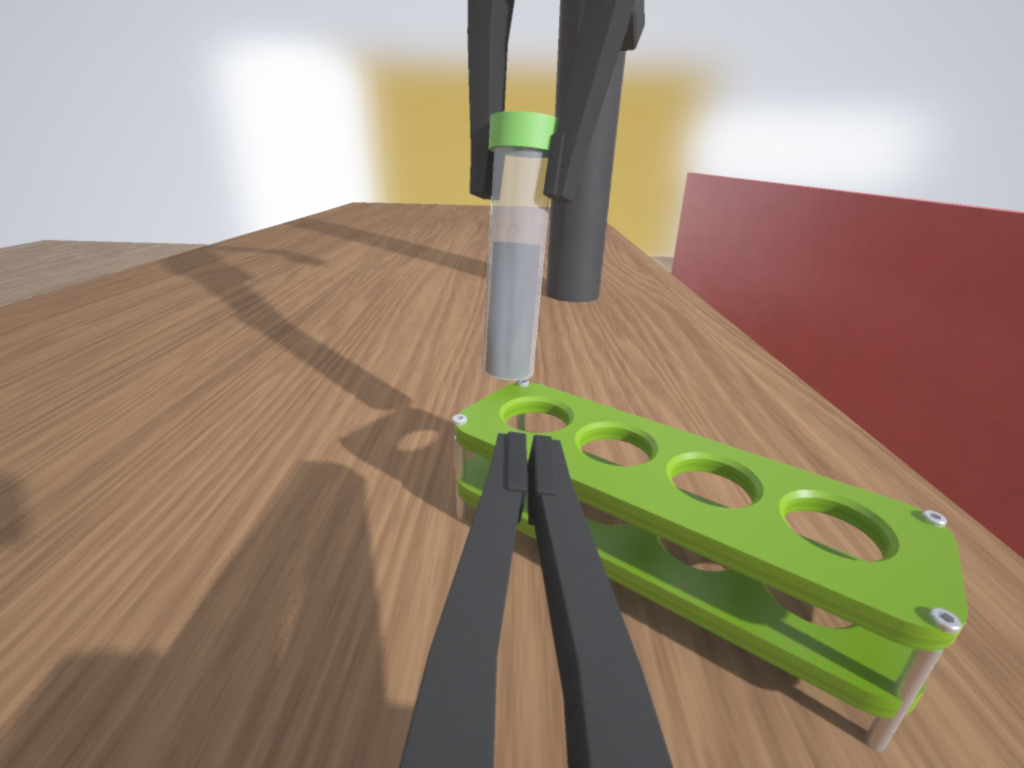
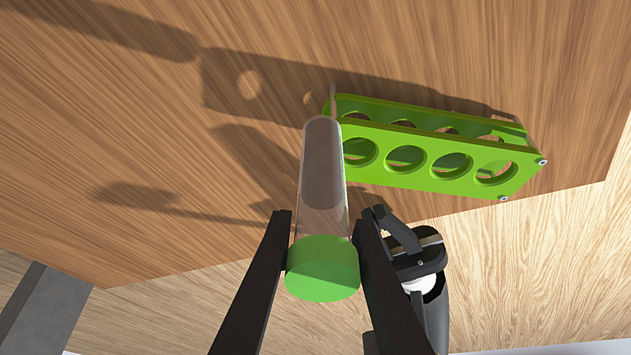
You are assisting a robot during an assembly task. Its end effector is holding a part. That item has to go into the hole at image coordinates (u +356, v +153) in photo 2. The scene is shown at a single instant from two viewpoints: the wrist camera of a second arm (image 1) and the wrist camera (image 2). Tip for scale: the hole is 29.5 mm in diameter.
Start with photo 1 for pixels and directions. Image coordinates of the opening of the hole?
x=536, y=413
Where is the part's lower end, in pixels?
x=506, y=374
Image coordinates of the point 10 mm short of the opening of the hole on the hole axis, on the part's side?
x=537, y=393
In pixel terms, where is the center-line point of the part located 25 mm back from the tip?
x=510, y=325
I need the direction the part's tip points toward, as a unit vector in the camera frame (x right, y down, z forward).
[-0.08, 0.95, 0.29]
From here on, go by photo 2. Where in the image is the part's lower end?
x=322, y=130
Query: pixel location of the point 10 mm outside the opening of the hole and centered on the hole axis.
x=357, y=163
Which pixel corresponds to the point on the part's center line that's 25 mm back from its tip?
x=322, y=152
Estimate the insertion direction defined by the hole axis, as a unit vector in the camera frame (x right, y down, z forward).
[0.00, -0.76, 0.65]
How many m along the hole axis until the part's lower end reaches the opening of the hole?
0.003 m
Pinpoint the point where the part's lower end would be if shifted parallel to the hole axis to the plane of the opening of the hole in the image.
x=321, y=127
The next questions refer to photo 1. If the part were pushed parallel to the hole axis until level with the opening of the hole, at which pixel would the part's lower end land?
x=506, y=380
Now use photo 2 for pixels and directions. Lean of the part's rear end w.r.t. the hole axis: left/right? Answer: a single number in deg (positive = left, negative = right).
0
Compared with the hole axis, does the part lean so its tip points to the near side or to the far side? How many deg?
9 degrees to the far side
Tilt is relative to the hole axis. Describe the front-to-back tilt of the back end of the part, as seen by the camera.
Leaning toward the camera
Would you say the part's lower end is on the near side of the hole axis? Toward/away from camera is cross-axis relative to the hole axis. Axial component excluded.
Yes
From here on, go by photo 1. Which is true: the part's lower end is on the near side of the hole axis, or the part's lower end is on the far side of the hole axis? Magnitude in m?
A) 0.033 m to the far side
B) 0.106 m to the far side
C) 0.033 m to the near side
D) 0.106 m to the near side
A
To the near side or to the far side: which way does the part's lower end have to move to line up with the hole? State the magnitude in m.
0.033 m to the near side
